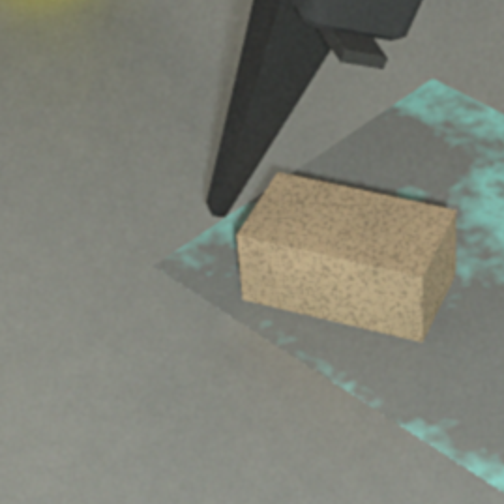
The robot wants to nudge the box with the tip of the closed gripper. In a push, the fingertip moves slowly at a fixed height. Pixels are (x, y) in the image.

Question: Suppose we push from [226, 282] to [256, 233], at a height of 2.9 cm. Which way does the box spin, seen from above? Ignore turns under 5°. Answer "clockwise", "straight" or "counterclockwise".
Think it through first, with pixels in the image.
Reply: In the image, it goes mostly up.
The center of mass is at [348, 255]. Projected to the push's height, it's at [348, 241].
The push's line passes left of the center of mass.
Pushing up, left of the center of mass, turns it clockwise.
Answer: clockwise
